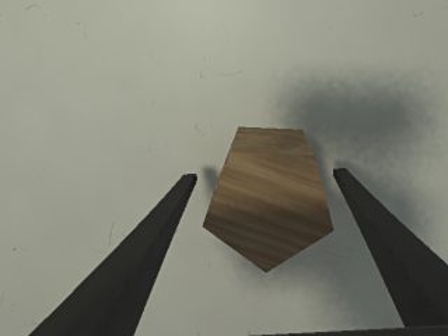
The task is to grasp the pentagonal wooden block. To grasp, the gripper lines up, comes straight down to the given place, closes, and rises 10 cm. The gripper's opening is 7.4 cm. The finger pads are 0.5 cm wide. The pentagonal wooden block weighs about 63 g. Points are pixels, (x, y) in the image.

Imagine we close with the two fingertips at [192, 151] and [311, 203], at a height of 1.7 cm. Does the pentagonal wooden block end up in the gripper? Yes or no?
No
